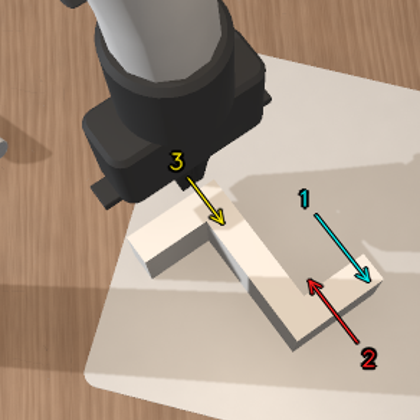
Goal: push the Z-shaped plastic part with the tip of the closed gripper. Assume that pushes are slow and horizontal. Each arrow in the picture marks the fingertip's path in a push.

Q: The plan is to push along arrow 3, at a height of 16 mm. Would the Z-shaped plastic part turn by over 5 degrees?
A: No.

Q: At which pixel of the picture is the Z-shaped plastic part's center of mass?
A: (254, 267)

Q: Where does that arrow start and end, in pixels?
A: From (188, 178) to (222, 222)
